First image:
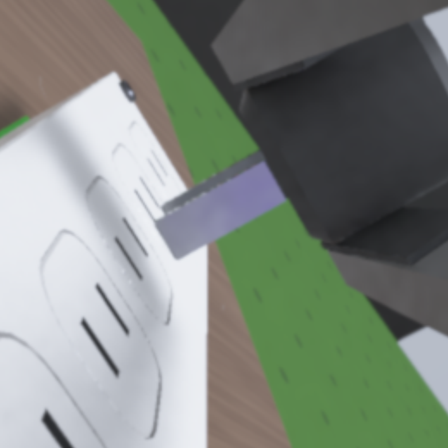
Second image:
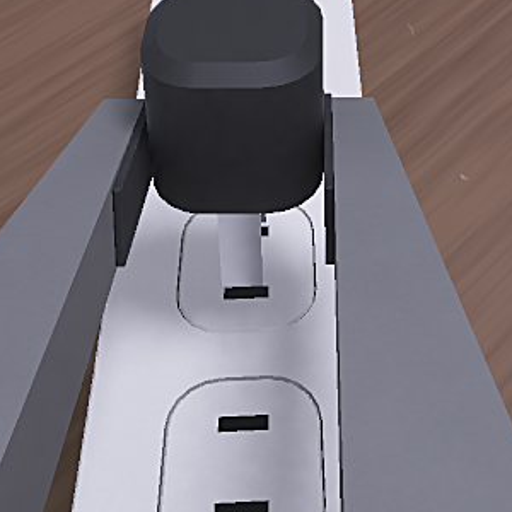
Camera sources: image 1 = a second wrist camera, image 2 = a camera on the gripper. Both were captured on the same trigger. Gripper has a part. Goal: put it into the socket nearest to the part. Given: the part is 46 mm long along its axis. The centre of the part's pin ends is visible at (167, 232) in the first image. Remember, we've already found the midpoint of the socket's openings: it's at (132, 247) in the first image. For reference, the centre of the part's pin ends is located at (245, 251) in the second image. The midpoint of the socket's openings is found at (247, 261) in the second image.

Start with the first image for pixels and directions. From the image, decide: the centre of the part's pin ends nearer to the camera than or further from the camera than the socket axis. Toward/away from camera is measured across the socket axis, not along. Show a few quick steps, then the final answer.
The first image: tip at (167, 232), socket at (132, 247)
The second image: tip at (245, 251), socket at (247, 261)
Let g be the gap along the axis, d the offset away from the first image's camera, and s the offset downward in the first image
s ≈ 0.6 mm
In the first image it looks 5.4 mm out along the axis: 0.98 g + 0.2 d = 5.4
In the second image it looks 1.5 mm out along the axis: 0.67 g + 0.72 d - 0.18 s = 1.5
Solving: g = 6.2 mm, d = -3.6 mm
So: nearer
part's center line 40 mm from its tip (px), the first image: (408, 97)
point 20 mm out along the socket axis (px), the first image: (248, 180)
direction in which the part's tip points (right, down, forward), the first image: [-0.87, 0.49, 0.01]
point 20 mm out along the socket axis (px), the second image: (241, 171)
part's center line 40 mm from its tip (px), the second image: (234, 52)
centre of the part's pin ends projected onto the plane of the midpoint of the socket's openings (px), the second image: (246, 278)
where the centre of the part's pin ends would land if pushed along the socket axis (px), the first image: (130, 253)
